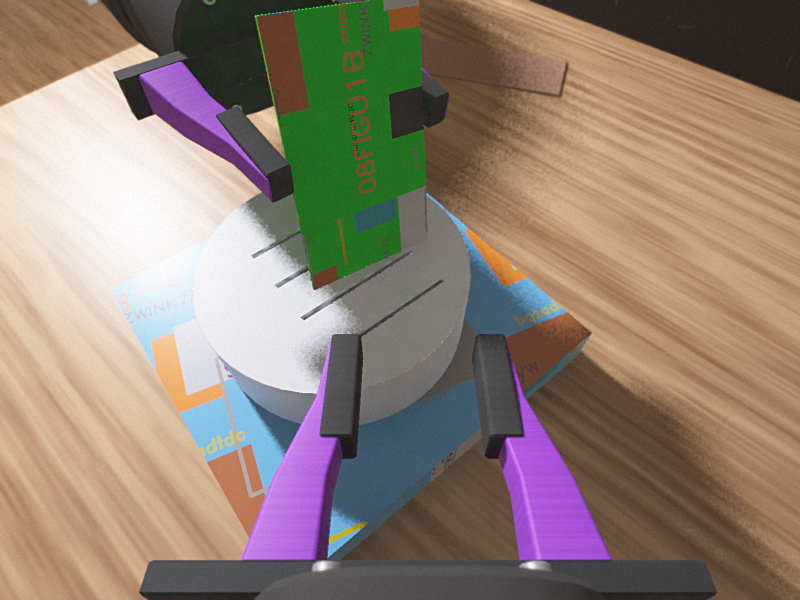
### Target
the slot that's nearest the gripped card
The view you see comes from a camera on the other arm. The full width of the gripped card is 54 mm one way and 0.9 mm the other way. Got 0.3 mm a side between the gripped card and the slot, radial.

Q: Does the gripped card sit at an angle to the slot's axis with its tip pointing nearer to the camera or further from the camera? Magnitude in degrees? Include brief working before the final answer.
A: If it were straight, the gripped card would be seen about 38° from end-on
It's seen about 59° from end-on
Its top leans 59 - 38 = 21° further from the camera, so its tip points nearer to the camera
So: nearer, 21°
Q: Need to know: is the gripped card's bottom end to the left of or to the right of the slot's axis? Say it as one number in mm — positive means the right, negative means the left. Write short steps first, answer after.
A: Tip at (374, 263), slot at (360, 282)
Gap along the axis ≈ 11.0 mm
Pushed straight in, it lands at (375, 279)
Its miss has a component of 15.9 px to the right
Scale that way ≈ 2.46 px/mm
Offset = 15.9 / 2.46 = 6.5 mm
So: 6.5
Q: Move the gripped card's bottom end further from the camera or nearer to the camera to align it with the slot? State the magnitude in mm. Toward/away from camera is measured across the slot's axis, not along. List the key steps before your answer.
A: Tip at (374, 263), slot at (360, 282)
Gap along the axis ≈ 11.0 mm
Pushed straight in, it lands at (375, 279)
Its miss has a component of 1.4 px further from the camera
Scale that way ≈ 1.99 px/mm
Offset = 1.4 / 1.99 = 0.7 mm
So: nearer, 0.7 mm
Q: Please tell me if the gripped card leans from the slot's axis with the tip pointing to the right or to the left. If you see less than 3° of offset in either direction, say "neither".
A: neither
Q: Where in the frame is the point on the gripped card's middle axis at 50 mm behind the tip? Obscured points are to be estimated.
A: (359, 132)
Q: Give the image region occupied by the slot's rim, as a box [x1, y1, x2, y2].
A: [304, 250, 411, 318]
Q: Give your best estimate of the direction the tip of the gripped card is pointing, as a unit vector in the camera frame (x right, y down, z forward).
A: [0.07, 0.81, 0.59]
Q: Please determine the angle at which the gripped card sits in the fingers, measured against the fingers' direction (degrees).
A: 66°
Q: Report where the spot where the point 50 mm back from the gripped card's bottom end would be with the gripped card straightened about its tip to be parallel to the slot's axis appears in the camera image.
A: (365, 160)
